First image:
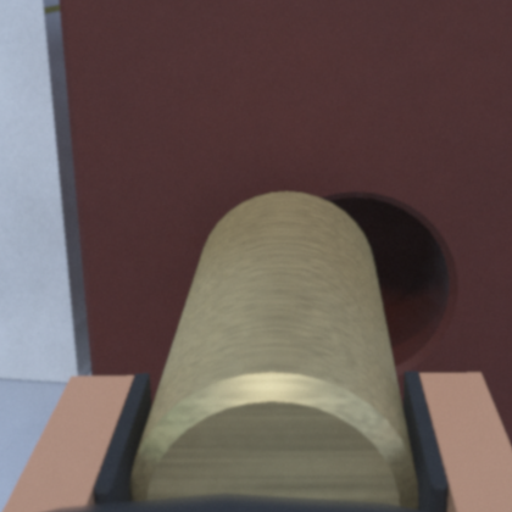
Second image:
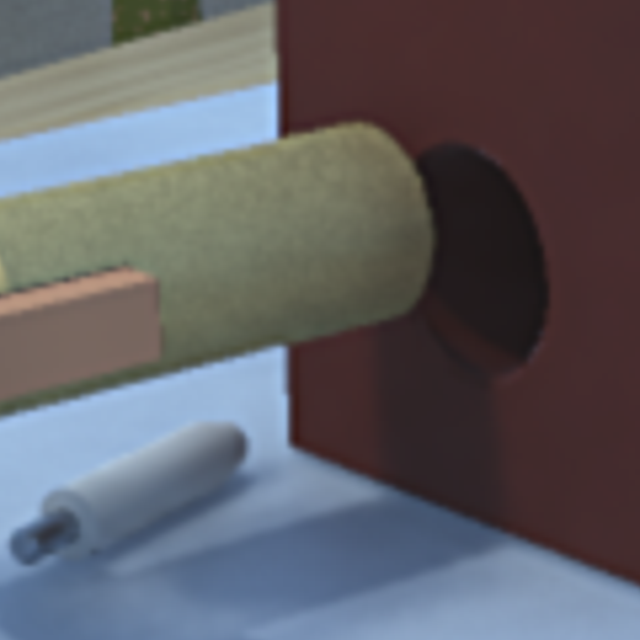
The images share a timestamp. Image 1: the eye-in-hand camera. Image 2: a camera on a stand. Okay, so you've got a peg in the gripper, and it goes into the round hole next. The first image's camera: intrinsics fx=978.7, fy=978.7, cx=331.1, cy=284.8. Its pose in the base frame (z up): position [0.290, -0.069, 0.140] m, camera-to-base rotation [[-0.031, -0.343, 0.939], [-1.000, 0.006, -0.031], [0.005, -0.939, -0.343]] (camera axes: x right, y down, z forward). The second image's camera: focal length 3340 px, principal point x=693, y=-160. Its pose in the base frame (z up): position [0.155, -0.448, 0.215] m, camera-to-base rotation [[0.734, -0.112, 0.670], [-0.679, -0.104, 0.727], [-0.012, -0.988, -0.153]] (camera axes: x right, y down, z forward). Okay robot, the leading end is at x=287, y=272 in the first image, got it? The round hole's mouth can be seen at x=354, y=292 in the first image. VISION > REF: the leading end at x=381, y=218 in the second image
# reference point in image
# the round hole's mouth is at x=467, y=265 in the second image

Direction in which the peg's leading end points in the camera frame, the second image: [0.74, -0.11, 0.66]
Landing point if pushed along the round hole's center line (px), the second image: x=417, y=209
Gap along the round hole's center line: 0.67 cm
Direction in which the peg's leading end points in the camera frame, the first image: [-0.02, -0.34, 0.94]
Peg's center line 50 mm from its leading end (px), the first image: x=279, y=411
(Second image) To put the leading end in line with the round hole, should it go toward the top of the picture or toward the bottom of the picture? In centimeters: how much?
Down, 0.96 cm
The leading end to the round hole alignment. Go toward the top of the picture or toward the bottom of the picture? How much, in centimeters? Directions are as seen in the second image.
Down, 0.96 cm
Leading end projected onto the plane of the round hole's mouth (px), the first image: x=288, y=259
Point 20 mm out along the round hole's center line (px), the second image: x=358, y=292
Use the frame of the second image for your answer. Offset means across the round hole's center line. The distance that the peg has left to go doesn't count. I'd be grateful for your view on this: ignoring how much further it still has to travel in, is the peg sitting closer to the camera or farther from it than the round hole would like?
farther
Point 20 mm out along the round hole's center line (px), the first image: x=361, y=337
